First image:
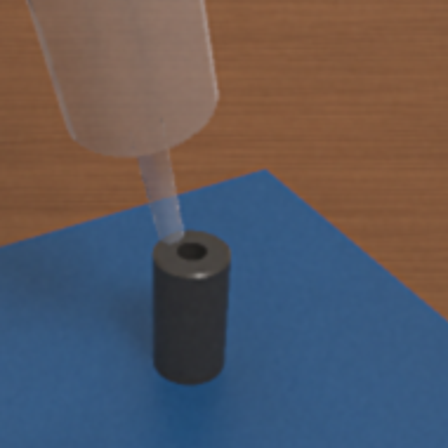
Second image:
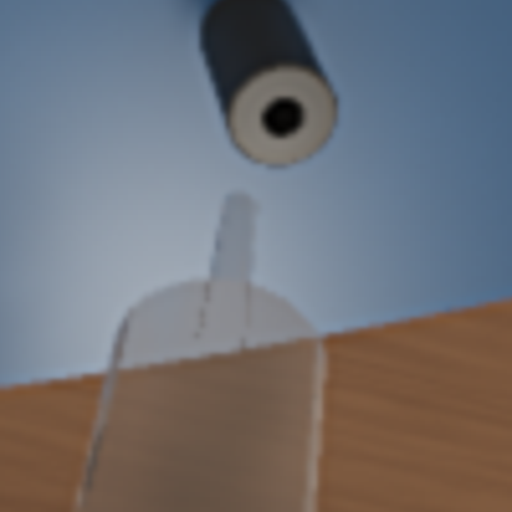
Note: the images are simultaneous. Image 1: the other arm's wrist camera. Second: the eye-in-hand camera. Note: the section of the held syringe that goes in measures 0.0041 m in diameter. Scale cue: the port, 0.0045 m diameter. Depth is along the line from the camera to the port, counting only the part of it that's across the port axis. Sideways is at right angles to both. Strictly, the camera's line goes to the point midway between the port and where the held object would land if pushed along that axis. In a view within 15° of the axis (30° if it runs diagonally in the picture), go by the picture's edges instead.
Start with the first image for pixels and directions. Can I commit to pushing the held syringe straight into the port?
No. Tilt the held syringe's back end 9.5° right and 11.5° away from the camera, pivoting on its leading end. Shift the held syringe 3 mm right and 7 mm away from the camera. Then push it straight in.
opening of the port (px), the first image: [192, 251]
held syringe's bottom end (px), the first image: [171, 234]
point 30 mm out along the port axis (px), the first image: [197, 55]
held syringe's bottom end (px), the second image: [240, 206]
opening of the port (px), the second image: [283, 117]
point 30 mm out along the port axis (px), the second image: [348, 279]
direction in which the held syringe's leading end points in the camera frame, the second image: [0.21, -0.45, 0.87]
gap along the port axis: 8 mm
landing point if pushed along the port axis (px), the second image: [228, 167]
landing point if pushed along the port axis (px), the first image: [170, 280]

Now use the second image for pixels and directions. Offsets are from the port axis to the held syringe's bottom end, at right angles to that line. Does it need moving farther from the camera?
No.

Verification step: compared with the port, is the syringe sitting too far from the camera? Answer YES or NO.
YES
